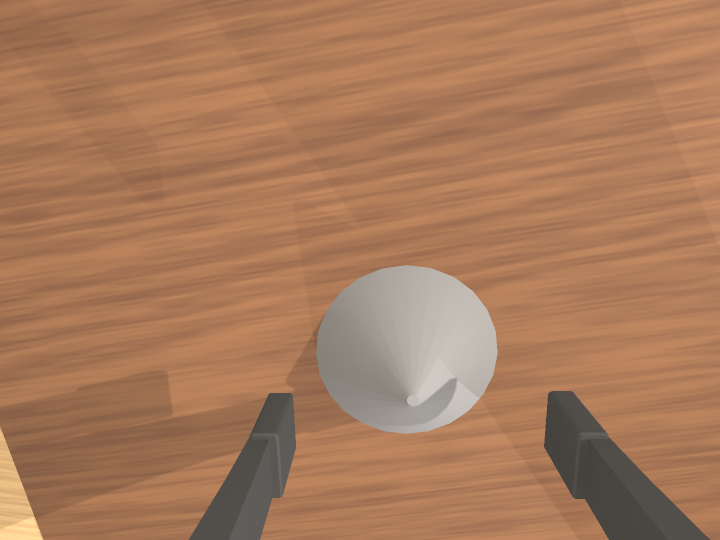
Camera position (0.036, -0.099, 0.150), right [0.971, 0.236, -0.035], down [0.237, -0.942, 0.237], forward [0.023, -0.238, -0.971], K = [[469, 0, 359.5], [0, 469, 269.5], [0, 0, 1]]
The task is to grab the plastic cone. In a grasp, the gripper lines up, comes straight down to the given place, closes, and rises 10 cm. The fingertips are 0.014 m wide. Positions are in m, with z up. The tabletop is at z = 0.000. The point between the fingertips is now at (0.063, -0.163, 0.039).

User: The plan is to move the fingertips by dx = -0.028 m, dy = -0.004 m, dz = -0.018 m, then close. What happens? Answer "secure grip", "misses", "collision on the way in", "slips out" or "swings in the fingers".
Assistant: collision on the way in
